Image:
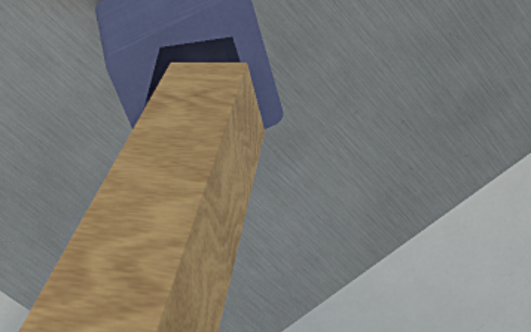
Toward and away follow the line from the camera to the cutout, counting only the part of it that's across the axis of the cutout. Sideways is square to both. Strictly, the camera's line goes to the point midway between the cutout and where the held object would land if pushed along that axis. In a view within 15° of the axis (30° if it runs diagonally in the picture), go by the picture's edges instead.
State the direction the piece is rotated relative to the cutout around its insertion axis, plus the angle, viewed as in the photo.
clockwise, 2°
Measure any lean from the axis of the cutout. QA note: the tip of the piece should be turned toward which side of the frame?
Left
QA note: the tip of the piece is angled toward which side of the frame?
Right
